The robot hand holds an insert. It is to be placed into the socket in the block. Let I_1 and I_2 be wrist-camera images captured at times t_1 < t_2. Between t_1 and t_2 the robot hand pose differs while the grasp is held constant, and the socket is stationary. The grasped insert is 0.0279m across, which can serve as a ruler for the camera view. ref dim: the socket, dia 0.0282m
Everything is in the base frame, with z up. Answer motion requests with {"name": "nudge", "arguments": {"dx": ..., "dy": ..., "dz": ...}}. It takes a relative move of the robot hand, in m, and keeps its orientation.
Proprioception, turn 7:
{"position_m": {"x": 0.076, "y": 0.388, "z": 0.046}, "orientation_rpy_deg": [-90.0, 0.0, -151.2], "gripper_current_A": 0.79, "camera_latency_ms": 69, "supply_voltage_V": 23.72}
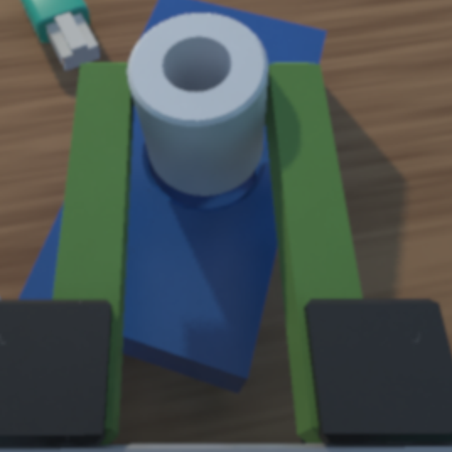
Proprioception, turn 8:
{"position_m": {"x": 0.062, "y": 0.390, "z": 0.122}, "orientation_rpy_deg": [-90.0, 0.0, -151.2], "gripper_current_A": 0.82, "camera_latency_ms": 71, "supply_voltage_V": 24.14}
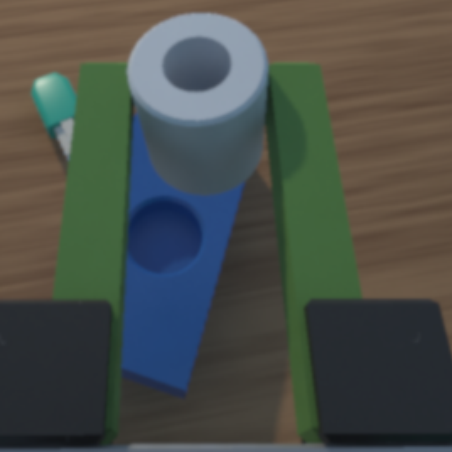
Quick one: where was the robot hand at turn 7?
{"x": 0.076, "y": 0.388, "z": 0.046}
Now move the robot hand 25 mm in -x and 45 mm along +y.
{"name": "nudge", "arguments": {"dx": -0.025, "dy": 0.045, "dz": 0.000}}
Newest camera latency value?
71 ms
